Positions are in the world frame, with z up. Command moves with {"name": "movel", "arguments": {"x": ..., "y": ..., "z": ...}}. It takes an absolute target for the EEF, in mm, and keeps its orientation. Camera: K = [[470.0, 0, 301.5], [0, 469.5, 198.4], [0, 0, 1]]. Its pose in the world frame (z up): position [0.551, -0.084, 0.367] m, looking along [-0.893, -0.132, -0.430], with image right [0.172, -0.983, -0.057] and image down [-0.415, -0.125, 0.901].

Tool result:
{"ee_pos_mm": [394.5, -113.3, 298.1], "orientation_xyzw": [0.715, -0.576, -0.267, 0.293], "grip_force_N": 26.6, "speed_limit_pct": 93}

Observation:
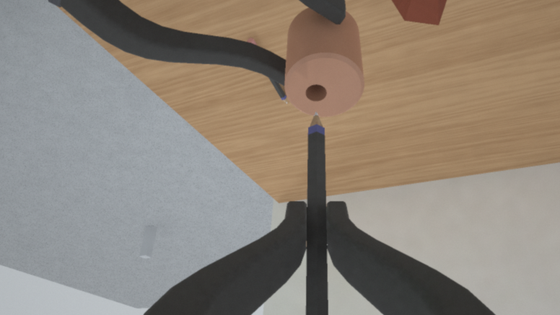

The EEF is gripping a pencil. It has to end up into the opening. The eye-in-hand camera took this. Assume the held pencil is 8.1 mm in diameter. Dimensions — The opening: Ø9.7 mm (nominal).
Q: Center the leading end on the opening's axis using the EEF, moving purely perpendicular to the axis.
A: {"name": "movel", "arguments": {"x": 394.5, "y": -113.3, "z": 298.1}}
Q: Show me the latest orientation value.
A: [0.715, -0.576, -0.267, 0.293]
